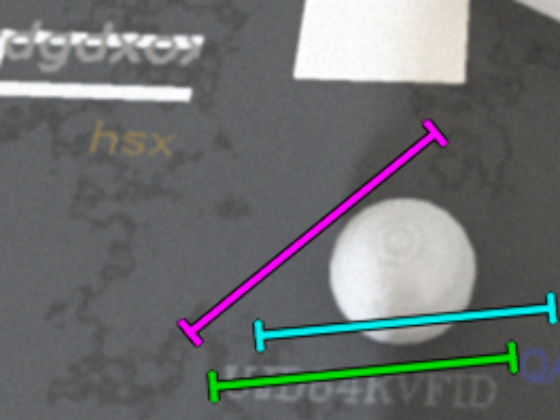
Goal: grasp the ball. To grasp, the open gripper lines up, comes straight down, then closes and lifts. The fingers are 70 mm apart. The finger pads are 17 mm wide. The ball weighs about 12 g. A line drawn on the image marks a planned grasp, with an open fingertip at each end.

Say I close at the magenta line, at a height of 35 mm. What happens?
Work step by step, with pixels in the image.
Open fingertips: (190, 332) and (435, 133)
Way in: clear.
Between the pads: nothing. They close 2 mm short of it.
Answer: The fingers miss it, and close on air.
